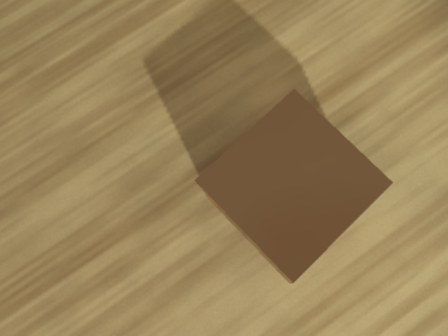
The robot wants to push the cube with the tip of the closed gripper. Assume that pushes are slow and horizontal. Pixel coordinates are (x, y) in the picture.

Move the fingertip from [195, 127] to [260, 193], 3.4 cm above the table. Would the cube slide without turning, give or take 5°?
No
